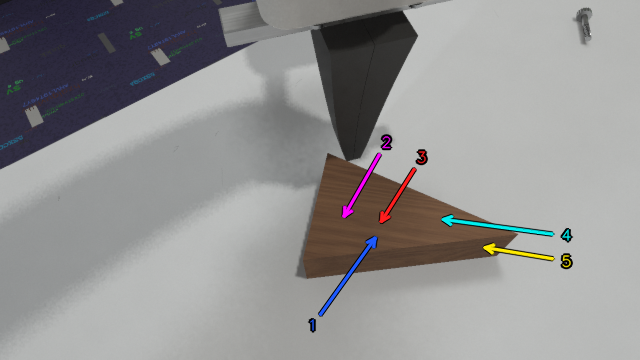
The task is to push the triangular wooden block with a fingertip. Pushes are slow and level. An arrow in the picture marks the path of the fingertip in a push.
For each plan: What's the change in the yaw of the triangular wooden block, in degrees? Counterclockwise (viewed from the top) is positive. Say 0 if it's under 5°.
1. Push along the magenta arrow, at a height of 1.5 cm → 38
